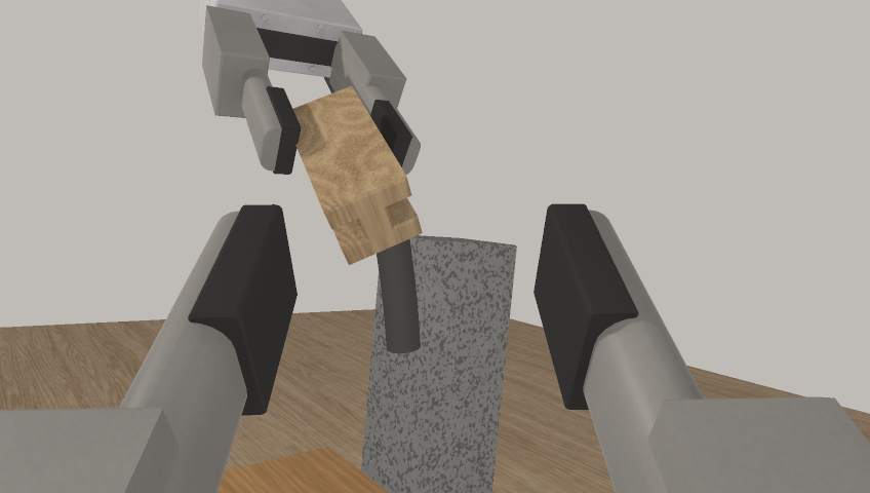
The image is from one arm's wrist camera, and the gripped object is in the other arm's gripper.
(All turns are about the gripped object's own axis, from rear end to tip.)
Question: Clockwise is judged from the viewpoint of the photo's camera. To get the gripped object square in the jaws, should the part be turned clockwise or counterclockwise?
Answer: clockwise
